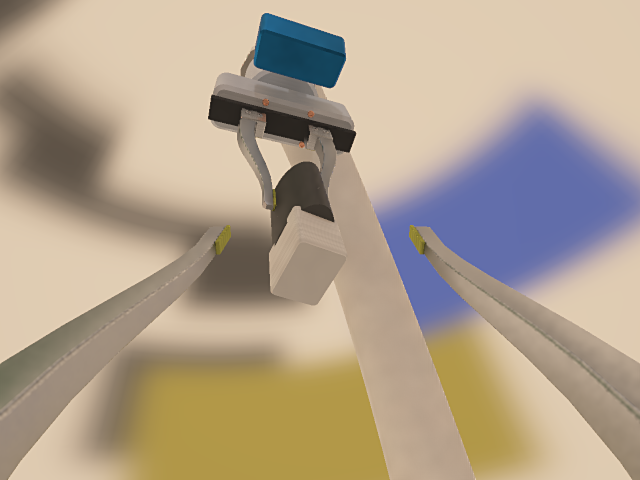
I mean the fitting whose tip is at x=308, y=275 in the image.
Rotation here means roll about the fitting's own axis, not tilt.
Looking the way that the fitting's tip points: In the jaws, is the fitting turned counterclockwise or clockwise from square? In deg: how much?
counterclockwise, 10 deg
